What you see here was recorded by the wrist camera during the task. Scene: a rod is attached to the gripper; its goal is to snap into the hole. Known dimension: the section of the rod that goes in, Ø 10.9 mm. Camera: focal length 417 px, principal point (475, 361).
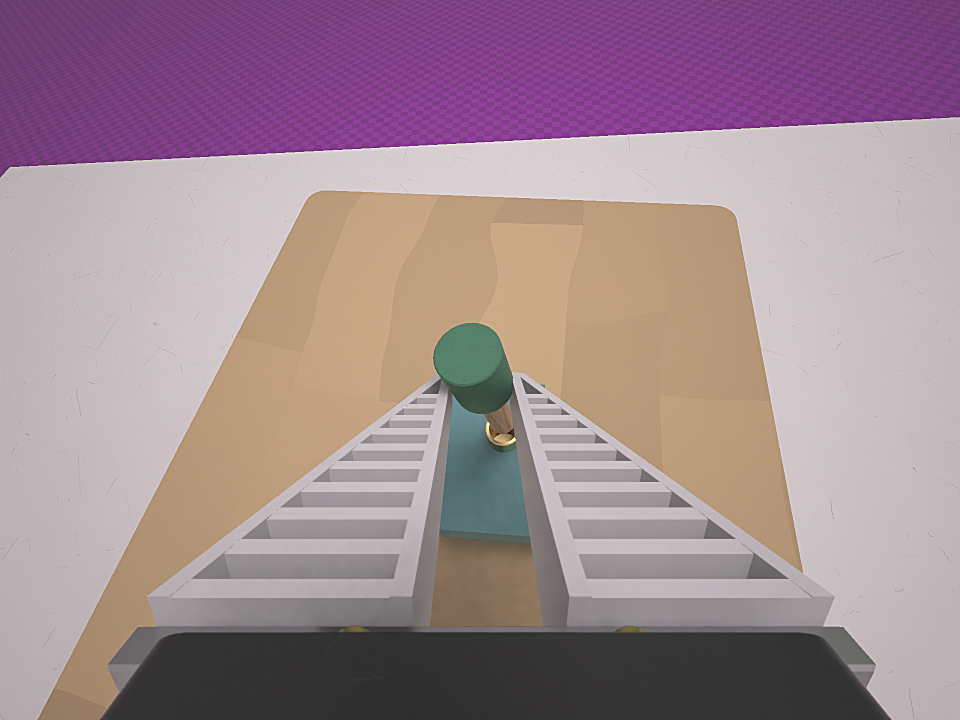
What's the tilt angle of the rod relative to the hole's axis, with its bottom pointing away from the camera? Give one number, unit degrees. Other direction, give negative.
+2
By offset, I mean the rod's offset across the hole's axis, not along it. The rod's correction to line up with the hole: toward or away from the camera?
Away
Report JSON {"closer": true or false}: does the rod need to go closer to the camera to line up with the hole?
{"closer": false}
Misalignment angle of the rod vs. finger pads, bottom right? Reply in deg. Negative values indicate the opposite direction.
+13
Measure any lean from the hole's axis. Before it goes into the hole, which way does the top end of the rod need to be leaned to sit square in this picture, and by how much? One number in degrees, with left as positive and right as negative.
-8°
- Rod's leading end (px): (502, 421)
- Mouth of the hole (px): (503, 428)
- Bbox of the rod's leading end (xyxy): [490, 409, 514, 433]
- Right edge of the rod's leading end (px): (514, 420)
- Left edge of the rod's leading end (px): (490, 423)
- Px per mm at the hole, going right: 2.1
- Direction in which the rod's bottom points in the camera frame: [0.22, 0.44, 0.87]
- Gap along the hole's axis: 17 mm
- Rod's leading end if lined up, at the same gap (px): (502, 414)
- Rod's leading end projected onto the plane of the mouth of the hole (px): (503, 434)
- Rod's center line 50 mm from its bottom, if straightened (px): (497, 367)
